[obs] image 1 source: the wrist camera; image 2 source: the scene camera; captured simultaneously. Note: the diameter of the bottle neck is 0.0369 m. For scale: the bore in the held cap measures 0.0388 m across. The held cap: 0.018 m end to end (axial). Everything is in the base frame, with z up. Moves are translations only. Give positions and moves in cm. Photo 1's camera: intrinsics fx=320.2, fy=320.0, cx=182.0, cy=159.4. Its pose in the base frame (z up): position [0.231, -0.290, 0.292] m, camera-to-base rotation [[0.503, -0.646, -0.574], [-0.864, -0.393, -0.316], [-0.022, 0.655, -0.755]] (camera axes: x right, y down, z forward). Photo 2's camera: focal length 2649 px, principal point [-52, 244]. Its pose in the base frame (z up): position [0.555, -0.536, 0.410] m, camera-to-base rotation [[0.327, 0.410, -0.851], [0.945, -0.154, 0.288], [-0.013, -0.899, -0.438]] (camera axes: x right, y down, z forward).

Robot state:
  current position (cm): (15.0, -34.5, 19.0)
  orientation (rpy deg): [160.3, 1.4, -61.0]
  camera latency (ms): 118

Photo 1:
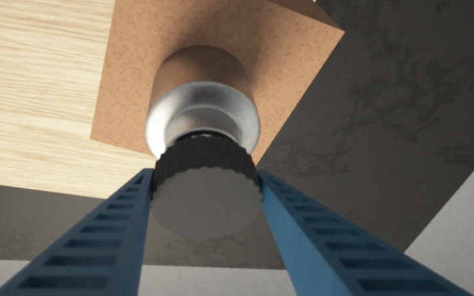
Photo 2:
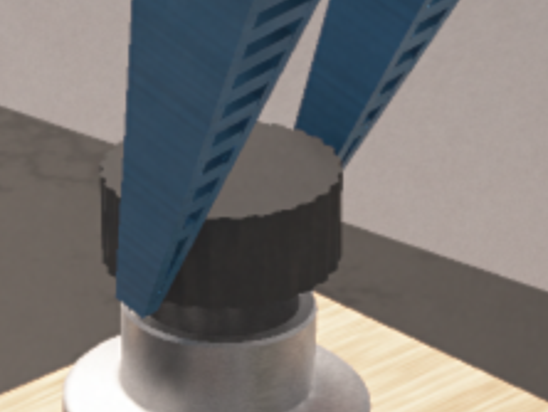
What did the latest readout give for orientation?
[160.3, 1.4, -61.0]
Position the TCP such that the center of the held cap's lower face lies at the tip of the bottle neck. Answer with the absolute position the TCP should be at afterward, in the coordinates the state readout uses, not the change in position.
(15.0, -34.5, 18.1)
